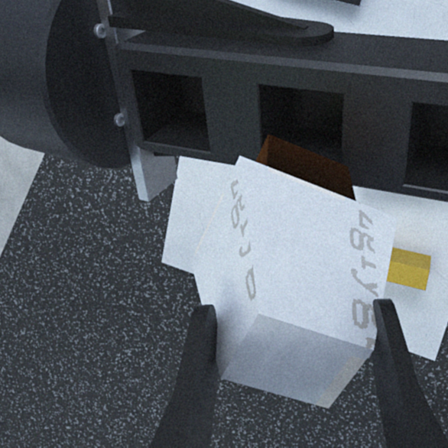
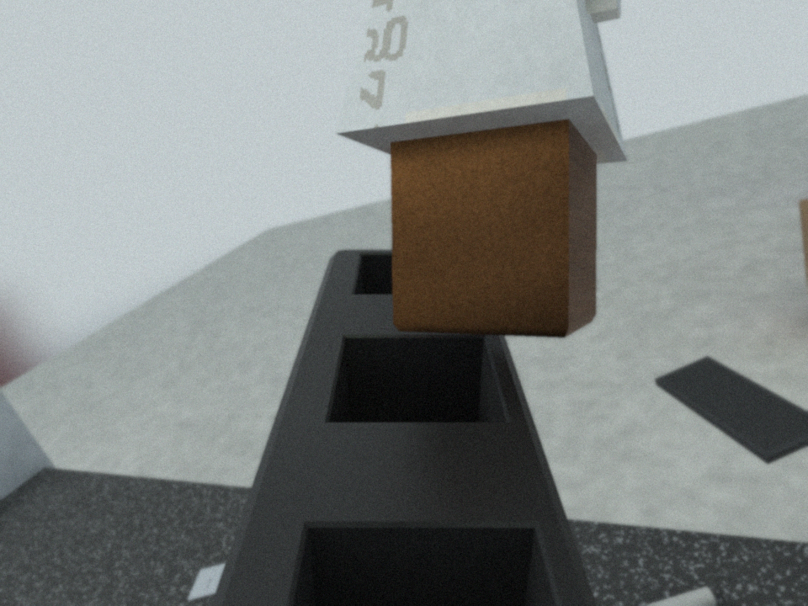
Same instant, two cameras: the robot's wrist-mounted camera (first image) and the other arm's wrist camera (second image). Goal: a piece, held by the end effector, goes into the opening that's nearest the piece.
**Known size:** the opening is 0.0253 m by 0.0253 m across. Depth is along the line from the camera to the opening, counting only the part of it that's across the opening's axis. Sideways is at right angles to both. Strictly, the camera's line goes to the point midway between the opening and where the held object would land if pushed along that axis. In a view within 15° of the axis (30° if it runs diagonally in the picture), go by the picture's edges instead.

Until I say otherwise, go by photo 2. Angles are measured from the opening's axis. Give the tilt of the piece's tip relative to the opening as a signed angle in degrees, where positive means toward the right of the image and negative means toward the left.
+3°
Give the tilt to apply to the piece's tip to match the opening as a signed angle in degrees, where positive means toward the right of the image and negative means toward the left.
-3°
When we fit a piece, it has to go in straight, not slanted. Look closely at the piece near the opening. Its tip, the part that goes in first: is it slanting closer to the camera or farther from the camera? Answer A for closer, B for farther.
A
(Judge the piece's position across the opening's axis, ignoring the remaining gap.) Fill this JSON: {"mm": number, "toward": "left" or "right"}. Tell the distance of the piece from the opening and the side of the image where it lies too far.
{"mm": 13.1, "toward": "right"}
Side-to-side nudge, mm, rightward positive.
-13.1 mm
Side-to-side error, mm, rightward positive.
13.1 mm
